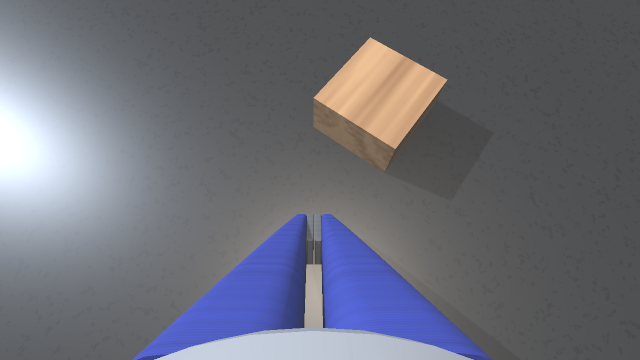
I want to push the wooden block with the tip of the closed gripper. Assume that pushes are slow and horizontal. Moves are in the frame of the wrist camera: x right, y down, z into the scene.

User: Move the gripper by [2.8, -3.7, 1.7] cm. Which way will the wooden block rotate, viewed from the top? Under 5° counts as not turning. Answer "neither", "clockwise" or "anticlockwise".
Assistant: anticlockwise

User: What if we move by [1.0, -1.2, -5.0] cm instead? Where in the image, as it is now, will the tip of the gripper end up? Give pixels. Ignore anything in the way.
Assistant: [367, 194]
